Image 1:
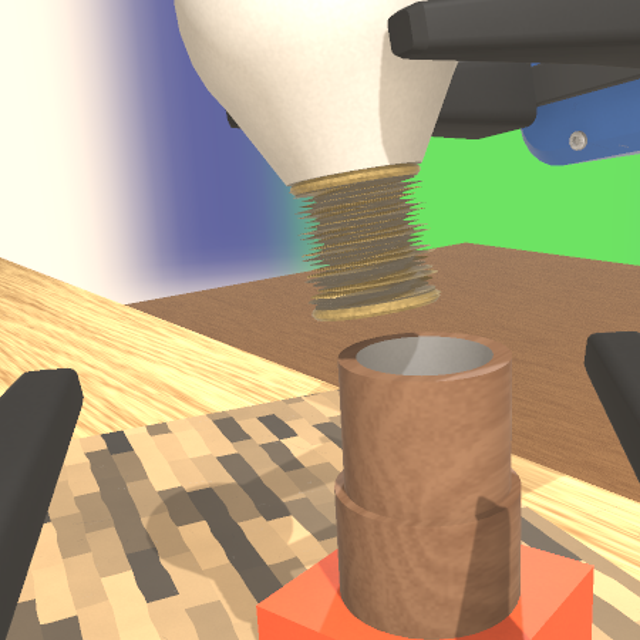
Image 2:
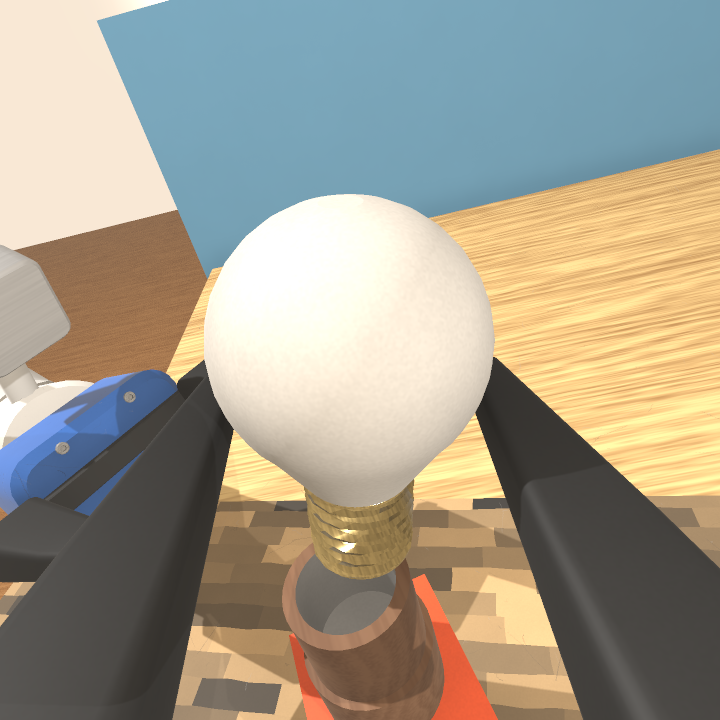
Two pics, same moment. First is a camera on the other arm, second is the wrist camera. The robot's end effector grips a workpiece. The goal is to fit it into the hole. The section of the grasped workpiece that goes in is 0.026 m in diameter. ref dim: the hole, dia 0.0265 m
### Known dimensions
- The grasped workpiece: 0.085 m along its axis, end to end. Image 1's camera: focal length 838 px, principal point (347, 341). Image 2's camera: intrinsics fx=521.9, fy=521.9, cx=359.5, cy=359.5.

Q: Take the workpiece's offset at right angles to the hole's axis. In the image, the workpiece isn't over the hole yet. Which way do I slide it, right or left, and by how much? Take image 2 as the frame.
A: Left, 8 mm

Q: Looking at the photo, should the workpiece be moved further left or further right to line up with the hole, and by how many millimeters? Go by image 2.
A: Further left, 8 mm

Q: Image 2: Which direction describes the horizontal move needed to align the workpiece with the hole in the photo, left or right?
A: Left

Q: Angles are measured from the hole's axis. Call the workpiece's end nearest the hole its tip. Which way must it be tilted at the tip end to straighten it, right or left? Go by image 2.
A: right

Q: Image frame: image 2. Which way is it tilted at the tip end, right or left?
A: left

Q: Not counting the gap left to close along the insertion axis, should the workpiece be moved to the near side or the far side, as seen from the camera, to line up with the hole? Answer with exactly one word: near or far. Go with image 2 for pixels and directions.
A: near
